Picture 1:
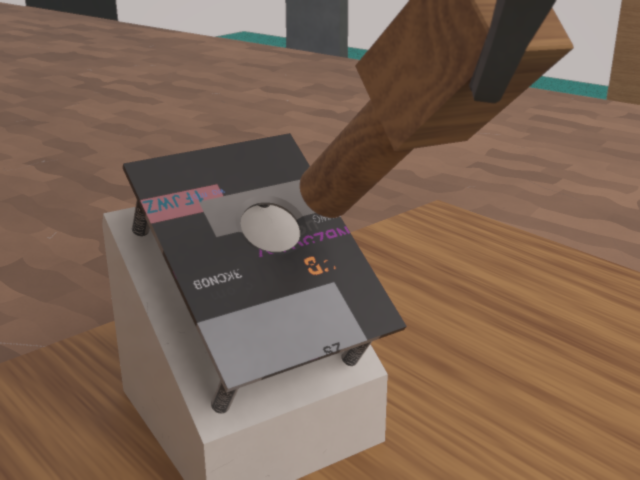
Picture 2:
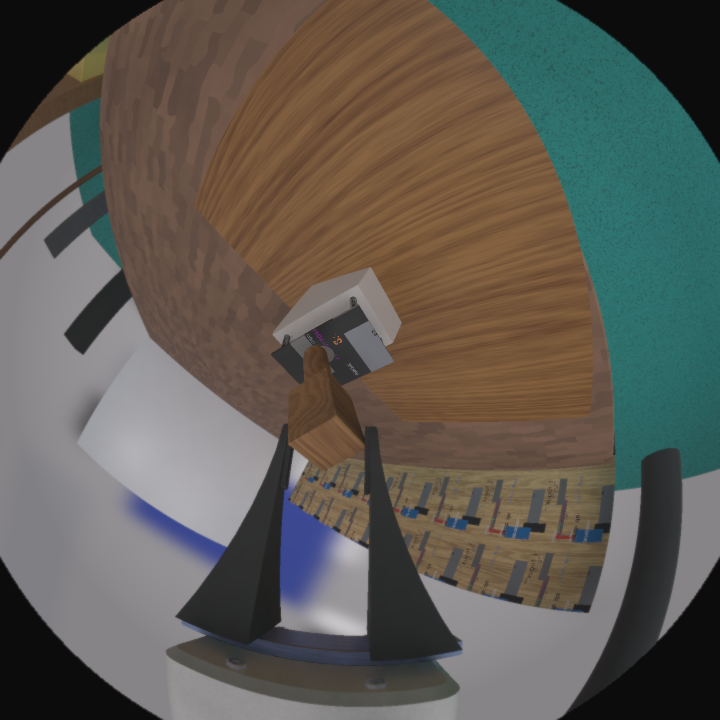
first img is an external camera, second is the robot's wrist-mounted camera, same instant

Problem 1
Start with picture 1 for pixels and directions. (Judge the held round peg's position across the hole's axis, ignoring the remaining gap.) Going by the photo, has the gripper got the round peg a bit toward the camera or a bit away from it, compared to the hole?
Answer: A bit away from the camera, 5.8 mm.
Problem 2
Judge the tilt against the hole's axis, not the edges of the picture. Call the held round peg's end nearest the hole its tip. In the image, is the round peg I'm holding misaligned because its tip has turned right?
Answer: No
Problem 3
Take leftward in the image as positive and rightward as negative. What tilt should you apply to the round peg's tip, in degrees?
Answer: -13°
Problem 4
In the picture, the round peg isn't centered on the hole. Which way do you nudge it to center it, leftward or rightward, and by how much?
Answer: Leftward, 9.2 mm
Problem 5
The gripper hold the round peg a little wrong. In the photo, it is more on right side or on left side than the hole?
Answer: Right side
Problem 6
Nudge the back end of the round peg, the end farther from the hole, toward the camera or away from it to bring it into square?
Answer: Away from it
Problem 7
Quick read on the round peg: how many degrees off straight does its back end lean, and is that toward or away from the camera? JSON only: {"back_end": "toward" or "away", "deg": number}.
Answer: {"back_end": "toward", "deg": 5}
